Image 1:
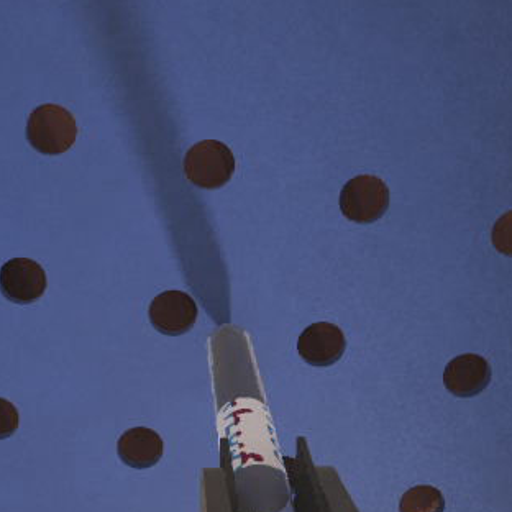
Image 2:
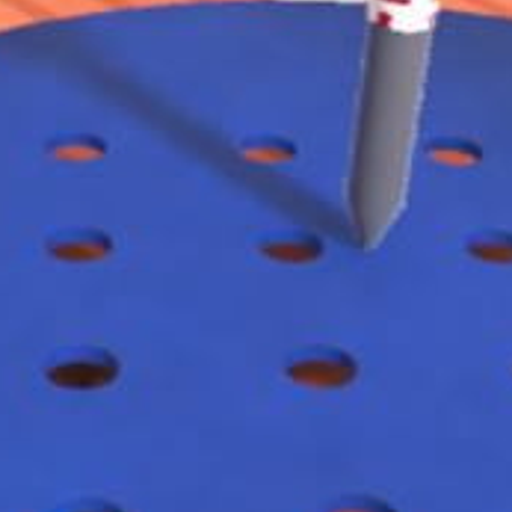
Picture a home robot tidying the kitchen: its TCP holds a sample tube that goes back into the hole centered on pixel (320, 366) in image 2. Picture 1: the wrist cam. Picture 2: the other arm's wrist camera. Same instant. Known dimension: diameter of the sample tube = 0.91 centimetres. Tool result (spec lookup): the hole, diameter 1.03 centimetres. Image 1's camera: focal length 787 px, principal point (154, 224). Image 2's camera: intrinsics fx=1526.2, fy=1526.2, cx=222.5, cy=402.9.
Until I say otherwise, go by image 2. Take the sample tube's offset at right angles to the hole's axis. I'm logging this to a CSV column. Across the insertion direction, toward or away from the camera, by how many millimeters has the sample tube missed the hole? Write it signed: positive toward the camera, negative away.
-33.1
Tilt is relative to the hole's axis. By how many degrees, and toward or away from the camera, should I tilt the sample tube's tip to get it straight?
2 degrees, toward the camera.
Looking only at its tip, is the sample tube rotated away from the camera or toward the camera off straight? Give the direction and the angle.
Away from the camera, 2°
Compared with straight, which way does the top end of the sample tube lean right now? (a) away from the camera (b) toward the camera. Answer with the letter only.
b
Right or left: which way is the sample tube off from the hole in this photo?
It's off to the right.
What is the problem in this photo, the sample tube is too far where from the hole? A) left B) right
B
